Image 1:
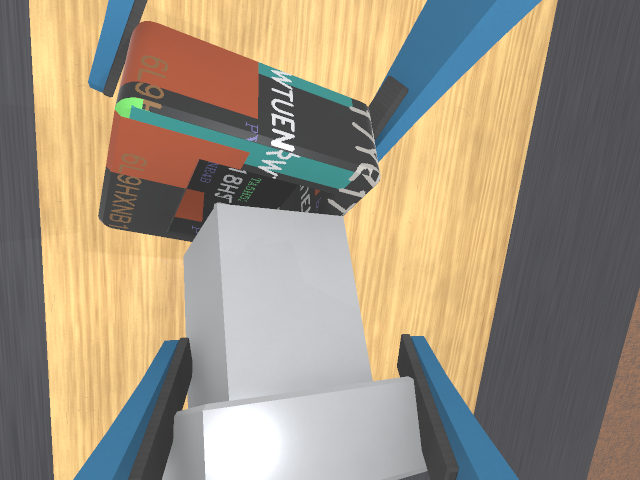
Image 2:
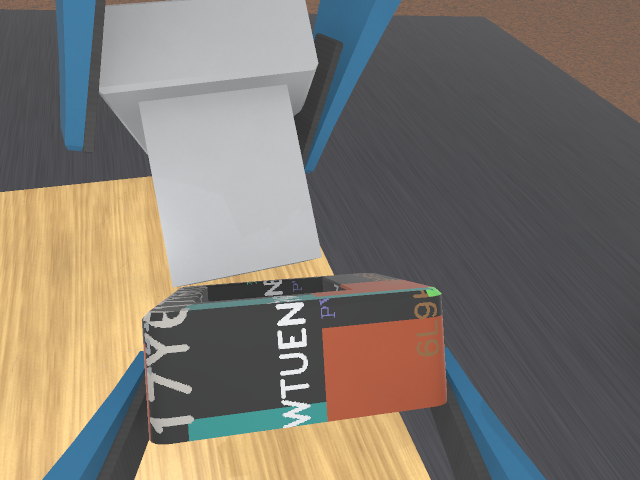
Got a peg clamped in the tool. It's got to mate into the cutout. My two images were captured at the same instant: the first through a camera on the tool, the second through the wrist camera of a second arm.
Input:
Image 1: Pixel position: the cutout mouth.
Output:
[246, 214]
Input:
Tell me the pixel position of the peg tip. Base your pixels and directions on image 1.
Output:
[259, 236]
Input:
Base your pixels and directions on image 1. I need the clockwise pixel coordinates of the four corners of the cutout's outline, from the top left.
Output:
[199, 160], [333, 195], [279, 252], [168, 232]
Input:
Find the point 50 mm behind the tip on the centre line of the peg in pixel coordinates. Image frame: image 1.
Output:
[279, 435]
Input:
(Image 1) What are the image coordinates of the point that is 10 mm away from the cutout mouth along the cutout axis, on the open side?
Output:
[246, 247]
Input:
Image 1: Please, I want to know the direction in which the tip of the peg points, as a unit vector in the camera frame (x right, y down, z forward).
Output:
[-0.14, -0.92, 0.35]
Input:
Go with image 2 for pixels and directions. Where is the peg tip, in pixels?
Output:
[249, 272]
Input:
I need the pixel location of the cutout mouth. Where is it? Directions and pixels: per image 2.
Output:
[270, 287]
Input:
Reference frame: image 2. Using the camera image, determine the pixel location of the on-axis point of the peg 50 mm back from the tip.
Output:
[213, 90]
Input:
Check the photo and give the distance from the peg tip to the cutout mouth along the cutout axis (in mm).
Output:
4.0 mm
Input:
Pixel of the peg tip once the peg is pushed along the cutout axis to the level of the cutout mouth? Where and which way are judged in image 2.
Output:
[250, 287]
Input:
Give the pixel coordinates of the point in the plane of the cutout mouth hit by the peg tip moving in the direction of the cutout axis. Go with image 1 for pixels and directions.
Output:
[259, 224]
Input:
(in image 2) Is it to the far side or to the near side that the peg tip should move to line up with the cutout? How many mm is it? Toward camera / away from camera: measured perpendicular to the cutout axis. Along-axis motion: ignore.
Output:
near side, 3.2 mm
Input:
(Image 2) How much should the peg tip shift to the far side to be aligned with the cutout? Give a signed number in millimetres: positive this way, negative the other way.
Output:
-3.2
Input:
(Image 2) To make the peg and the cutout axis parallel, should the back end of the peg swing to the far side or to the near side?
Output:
near side
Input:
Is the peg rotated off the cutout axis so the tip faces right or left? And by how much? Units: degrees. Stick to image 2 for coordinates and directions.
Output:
right, 8°
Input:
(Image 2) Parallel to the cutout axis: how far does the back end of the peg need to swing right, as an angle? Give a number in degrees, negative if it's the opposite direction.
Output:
8
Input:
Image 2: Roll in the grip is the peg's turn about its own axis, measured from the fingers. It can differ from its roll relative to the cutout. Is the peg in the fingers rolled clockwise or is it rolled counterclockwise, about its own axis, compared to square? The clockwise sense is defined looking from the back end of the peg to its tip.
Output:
clockwise
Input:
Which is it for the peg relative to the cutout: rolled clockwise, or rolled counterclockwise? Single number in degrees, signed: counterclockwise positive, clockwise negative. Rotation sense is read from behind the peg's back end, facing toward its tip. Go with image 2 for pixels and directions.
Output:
0
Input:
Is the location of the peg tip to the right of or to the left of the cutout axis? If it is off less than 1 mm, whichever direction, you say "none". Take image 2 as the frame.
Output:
left
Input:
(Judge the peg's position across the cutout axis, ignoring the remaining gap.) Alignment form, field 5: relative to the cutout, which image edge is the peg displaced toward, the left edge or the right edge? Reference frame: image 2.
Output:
Left edge
